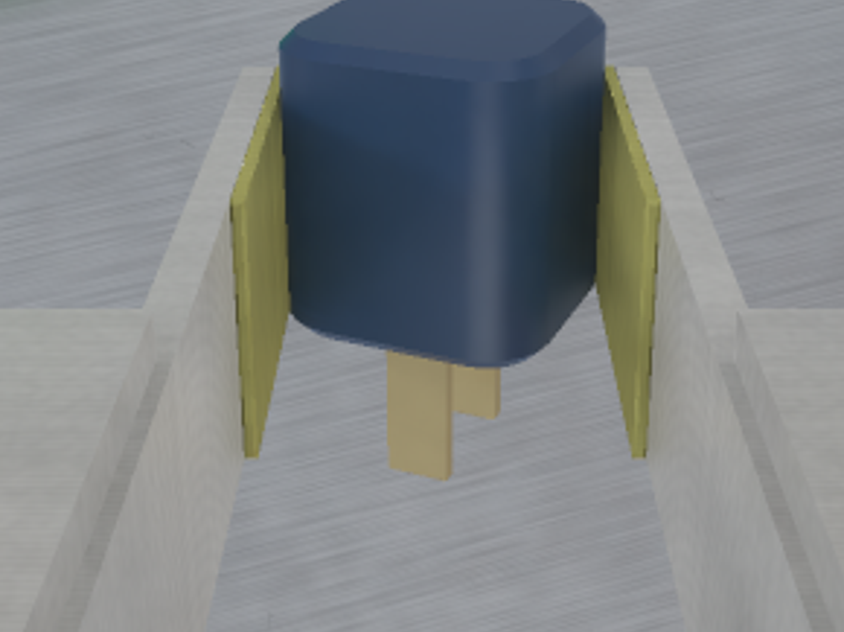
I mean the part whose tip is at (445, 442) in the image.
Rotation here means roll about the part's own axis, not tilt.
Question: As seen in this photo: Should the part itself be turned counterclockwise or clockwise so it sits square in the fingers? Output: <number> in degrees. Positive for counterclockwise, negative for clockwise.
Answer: 23
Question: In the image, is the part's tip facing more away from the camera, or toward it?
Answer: Away
